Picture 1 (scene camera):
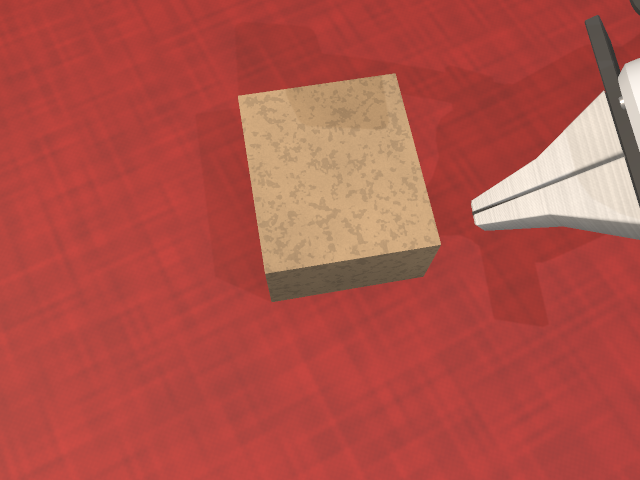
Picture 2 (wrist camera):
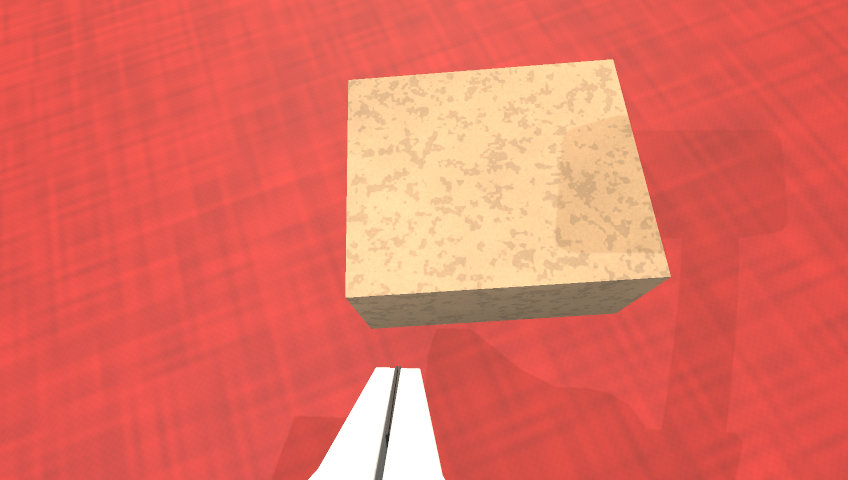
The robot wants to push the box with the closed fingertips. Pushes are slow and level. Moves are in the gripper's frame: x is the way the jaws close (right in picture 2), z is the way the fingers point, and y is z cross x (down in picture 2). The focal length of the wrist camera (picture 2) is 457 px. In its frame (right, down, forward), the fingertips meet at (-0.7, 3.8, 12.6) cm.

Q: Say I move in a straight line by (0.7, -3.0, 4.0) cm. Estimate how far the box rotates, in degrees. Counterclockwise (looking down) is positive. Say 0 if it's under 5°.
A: -15
